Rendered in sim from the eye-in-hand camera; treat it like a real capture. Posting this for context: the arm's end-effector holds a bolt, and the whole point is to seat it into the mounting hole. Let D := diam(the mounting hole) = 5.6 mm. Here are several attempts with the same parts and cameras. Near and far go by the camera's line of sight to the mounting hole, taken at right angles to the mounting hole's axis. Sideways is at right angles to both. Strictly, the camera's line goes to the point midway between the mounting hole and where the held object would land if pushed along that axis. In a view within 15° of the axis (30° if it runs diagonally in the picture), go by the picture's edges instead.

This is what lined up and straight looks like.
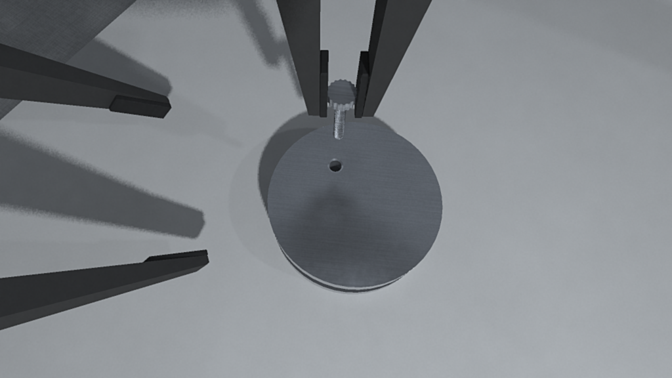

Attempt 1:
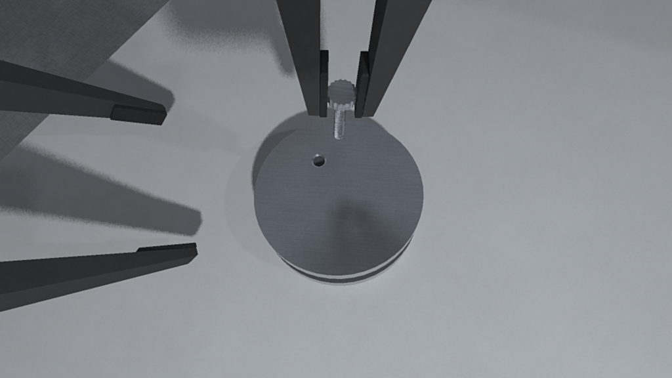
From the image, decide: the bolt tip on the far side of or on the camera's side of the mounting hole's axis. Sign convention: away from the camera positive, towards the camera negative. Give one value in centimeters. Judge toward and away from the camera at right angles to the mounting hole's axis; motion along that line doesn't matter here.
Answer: -0.77
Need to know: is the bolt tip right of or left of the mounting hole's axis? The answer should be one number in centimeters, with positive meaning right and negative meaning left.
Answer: 0.96
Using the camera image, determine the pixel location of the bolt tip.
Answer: [338, 134]
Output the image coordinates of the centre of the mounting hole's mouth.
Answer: [318, 160]

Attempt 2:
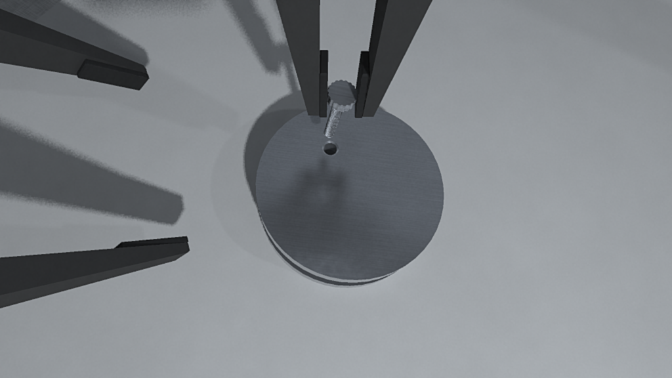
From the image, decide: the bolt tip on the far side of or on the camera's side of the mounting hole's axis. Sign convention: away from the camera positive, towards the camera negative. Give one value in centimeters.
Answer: -0.05
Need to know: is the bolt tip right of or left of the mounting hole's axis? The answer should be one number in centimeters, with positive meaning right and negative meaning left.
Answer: -0.18
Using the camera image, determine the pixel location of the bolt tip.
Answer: [328, 133]
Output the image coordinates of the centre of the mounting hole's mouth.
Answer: [330, 148]

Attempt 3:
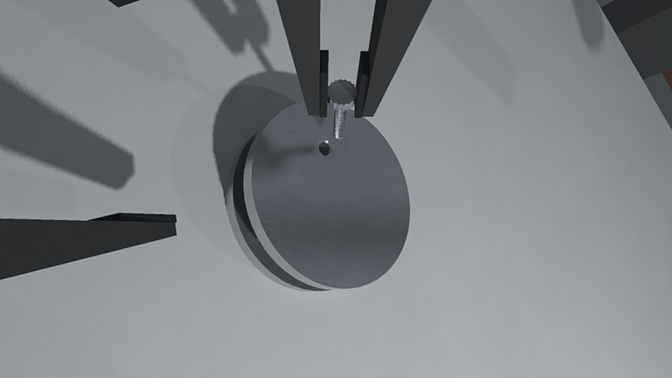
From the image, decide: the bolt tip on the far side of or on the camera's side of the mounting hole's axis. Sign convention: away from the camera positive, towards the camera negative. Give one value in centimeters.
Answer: 0.17
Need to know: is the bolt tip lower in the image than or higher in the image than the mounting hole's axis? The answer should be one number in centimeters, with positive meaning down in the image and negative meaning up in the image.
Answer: -0.17
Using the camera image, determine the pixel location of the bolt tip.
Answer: [338, 134]
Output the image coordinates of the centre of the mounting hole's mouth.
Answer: [325, 147]

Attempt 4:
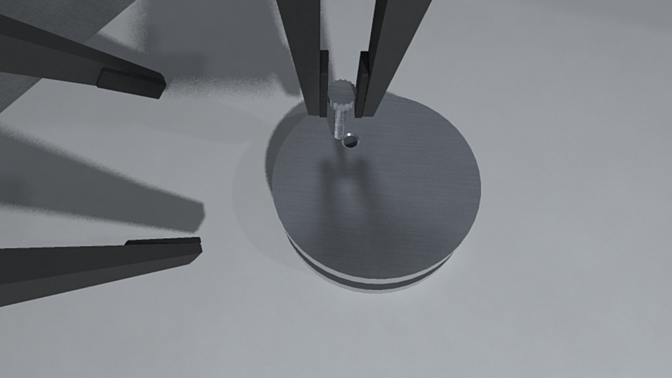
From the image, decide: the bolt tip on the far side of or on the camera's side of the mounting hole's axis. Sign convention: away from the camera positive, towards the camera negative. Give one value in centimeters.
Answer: 0.16
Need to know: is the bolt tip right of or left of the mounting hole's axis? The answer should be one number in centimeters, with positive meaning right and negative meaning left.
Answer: -0.46
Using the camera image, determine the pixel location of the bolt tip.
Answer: [338, 134]
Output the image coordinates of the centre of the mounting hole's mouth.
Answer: [350, 140]

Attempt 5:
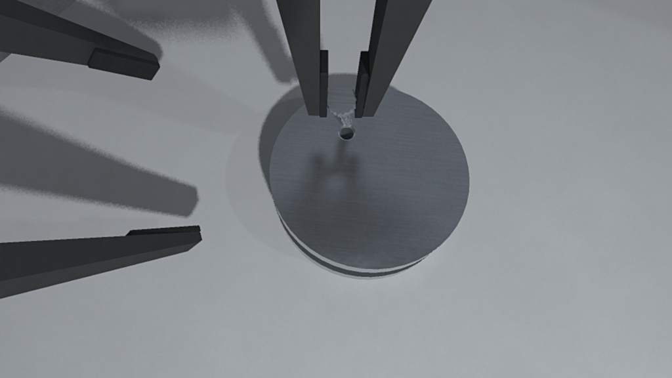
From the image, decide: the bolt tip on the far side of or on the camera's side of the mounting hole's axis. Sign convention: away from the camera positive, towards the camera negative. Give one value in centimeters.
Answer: 0.19
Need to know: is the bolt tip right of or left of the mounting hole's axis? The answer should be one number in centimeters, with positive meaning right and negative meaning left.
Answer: -0.03
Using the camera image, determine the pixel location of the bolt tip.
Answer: [347, 122]
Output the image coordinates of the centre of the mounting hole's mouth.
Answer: [346, 132]

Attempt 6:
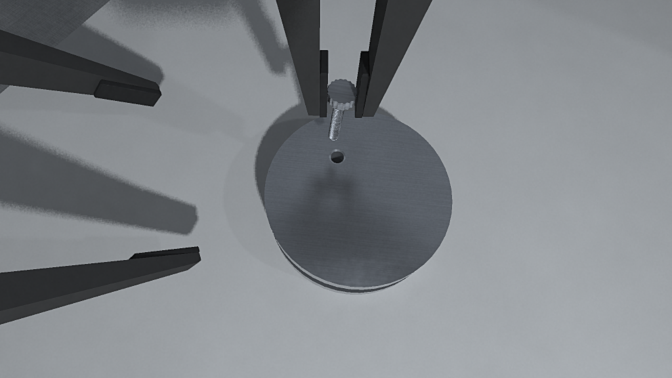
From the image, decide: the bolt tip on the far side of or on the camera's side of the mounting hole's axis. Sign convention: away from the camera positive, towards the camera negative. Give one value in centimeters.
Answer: 0.07
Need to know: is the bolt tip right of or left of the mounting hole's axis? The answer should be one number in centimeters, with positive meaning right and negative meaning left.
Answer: -0.23
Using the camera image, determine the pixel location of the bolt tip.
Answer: [333, 136]
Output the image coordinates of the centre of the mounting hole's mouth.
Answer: [337, 156]

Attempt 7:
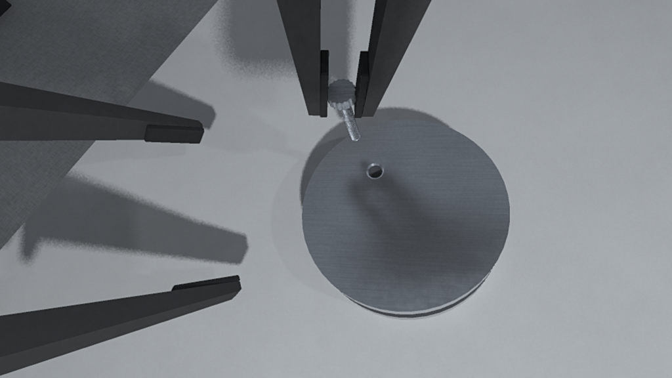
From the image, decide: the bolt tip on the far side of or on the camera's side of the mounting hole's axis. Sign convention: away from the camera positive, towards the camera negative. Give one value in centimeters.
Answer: 1.06
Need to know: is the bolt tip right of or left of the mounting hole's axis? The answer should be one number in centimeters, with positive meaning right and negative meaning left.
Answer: -0.34
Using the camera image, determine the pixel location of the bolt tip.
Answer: [355, 136]
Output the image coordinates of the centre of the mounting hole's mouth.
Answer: [375, 170]
